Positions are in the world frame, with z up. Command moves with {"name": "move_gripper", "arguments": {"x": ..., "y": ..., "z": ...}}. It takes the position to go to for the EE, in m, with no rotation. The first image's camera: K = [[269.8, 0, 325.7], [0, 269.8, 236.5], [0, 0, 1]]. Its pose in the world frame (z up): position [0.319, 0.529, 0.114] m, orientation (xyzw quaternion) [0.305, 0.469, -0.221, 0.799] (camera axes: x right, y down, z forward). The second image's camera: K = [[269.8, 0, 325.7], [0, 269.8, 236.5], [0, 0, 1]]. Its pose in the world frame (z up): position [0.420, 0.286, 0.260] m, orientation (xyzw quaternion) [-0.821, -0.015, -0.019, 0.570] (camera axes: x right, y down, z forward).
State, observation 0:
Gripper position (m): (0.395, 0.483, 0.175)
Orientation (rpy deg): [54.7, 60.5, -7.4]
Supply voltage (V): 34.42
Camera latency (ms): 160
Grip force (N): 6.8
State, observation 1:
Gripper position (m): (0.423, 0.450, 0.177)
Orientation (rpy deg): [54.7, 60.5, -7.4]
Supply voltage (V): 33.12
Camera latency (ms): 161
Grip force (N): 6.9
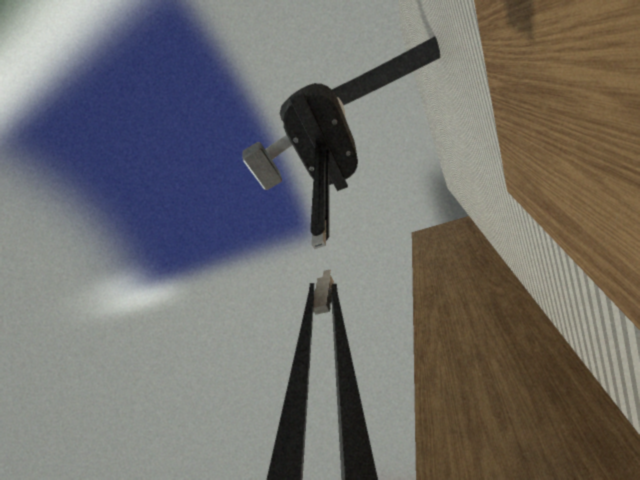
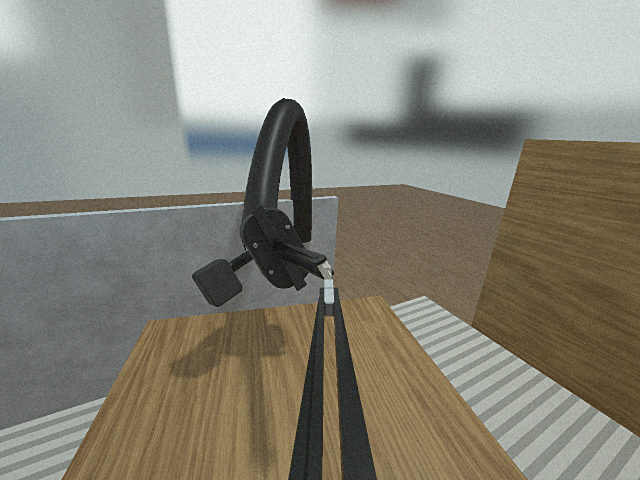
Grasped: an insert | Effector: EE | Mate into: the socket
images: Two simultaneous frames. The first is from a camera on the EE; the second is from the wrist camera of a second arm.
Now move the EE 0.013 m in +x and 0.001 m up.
{"name": "move_gripper", "arguments": {"x": 0.436, "y": 0.450, "z": 0.178}}
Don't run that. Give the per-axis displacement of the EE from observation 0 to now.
(0.028, -0.033, 0.002)
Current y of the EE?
0.450 m
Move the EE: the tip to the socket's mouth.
{"name": "move_gripper", "arguments": {"x": 0.421, "y": 0.430, "z": 0.183}}
